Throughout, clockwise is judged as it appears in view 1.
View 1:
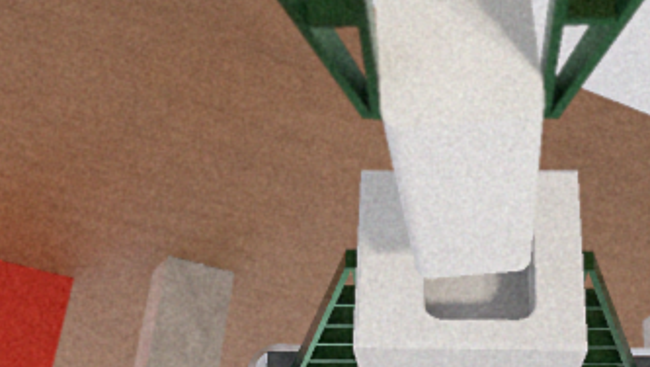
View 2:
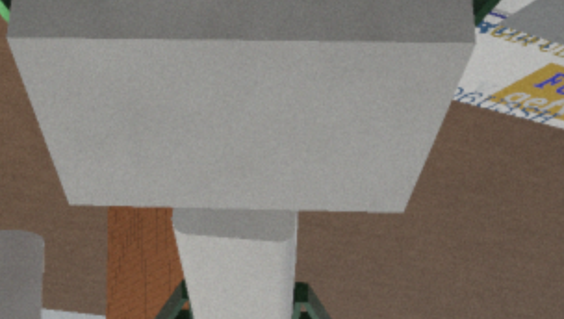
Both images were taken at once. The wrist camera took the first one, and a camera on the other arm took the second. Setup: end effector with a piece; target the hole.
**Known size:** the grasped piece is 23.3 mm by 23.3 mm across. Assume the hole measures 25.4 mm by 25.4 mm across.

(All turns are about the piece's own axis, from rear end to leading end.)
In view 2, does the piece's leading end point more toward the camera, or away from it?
toward
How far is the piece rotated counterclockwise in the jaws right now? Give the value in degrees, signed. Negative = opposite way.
+5
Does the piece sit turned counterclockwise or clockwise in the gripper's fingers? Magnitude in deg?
counterclockwise, 5°
